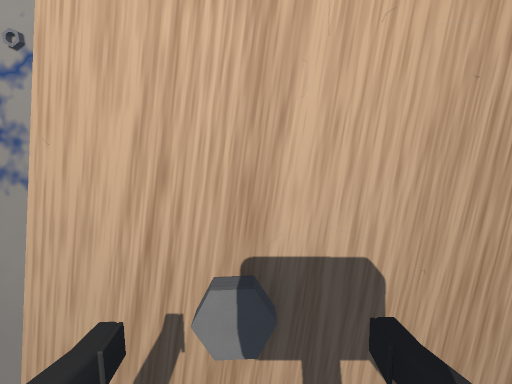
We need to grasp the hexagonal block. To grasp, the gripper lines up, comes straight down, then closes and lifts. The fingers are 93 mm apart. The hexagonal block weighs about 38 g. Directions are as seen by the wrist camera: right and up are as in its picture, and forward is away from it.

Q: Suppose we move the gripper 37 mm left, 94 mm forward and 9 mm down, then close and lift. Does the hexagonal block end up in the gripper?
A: No

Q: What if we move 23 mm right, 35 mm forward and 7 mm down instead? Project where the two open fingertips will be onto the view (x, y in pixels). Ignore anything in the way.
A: [199, 321] and [392, 318]

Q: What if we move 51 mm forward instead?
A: [161, 297] and [337, 294]

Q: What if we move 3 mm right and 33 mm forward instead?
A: [157, 309] and [352, 305]

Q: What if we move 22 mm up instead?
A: [125, 280] and [368, 276]

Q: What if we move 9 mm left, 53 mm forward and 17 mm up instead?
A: [145, 264] and [320, 261]

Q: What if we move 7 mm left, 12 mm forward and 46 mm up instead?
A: [117, 216] and [341, 212]
